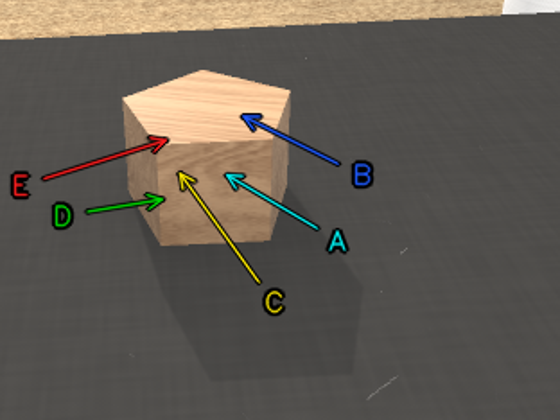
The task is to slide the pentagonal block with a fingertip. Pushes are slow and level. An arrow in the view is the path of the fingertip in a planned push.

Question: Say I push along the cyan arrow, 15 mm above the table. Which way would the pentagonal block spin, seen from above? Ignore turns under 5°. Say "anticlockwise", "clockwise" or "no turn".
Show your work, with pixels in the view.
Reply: The push goes from (317, 228) to (227, 175).
In the view, it goes mostly left.
The center of mass is at (209, 155). Projected to the push's height, it's at (209, 165).
The push's line passes through the center of mass.
Pushing left, through the center of mass, slides it with almost no turn.
Answer: no turn
